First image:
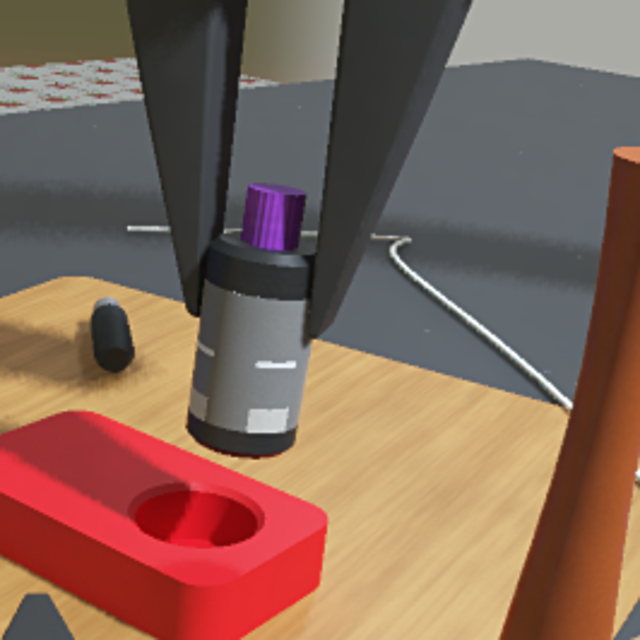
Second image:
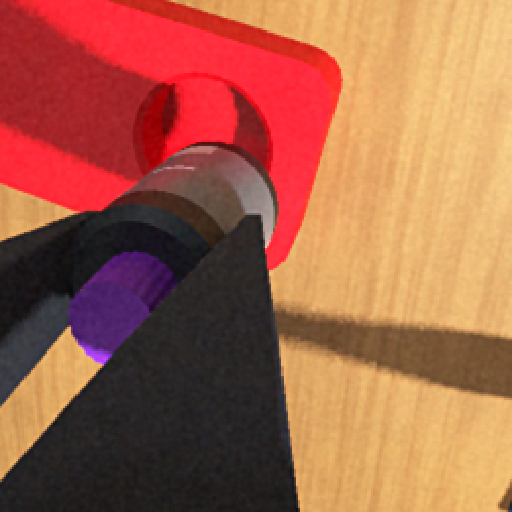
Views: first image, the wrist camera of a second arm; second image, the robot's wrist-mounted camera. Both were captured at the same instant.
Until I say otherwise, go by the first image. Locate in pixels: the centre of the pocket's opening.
[196, 513]
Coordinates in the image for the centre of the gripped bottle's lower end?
[239, 440]
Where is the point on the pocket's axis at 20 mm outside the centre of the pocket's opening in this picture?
[202, 441]
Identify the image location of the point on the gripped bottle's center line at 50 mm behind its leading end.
[270, 233]
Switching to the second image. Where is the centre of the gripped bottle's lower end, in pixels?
[218, 202]
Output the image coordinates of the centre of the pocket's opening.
[201, 145]
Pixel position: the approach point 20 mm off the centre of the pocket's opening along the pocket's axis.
[173, 174]
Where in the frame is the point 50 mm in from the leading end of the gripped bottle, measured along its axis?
[135, 298]
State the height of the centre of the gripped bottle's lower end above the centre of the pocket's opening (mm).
24 mm
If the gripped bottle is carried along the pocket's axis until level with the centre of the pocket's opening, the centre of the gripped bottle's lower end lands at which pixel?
[247, 162]
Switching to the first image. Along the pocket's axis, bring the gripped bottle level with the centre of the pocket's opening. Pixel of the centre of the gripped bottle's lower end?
[231, 530]
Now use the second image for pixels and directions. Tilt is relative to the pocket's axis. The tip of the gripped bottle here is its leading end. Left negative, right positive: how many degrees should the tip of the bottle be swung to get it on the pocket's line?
2°
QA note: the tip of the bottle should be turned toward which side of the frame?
Right
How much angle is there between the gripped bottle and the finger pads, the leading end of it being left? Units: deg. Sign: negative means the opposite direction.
+2
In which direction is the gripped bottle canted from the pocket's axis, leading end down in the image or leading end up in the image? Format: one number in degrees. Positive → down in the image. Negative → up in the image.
+5
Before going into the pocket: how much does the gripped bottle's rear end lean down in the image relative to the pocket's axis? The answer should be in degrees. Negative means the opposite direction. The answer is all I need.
-5
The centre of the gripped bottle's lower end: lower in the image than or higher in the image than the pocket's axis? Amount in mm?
lower, 4 mm
